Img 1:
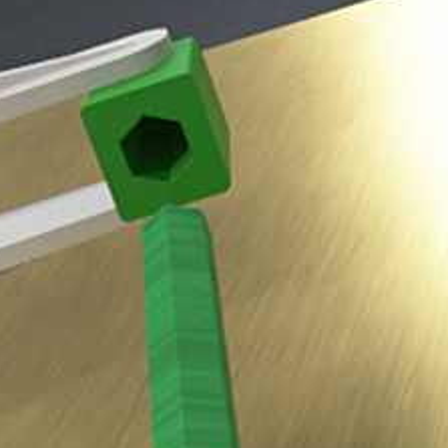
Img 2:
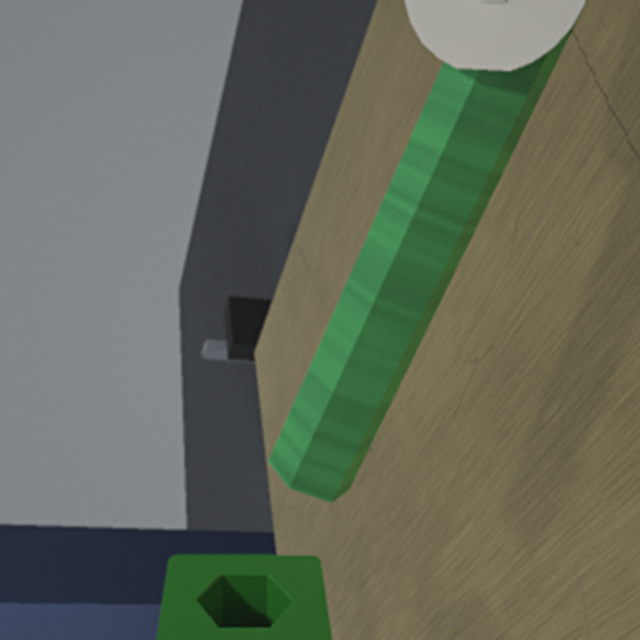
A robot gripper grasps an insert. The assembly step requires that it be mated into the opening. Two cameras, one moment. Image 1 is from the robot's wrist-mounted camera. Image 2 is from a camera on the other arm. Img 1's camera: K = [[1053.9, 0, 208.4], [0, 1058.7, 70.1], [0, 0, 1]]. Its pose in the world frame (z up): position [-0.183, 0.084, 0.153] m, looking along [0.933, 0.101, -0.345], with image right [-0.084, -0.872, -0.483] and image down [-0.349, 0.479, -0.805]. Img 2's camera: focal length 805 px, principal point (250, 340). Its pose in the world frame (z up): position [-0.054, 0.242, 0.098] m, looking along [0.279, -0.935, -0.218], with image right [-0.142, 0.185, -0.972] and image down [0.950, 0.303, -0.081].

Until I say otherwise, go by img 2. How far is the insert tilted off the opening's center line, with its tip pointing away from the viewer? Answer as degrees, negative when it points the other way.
0.0
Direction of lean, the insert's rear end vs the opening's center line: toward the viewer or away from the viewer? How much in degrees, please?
0.0°
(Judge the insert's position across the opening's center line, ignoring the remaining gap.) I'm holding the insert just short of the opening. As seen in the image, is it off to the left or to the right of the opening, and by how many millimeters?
To the right, 10 mm
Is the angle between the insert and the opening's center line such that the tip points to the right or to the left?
Left
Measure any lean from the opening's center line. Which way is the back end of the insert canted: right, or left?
It's canted right.
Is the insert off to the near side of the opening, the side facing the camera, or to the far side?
far
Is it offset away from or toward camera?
Away
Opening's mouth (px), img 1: (156, 149)
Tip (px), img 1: (176, 230)
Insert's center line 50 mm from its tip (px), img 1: (196, 442)
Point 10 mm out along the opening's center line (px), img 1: (153, 164)
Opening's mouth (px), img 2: (244, 599)
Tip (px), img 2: (308, 476)
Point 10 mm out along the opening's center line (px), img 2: (244, 549)
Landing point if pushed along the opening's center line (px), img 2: (304, 591)
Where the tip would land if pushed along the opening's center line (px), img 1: (181, 189)
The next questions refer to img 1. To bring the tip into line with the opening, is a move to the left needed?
Yes
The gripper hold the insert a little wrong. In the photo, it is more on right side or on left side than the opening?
Right side
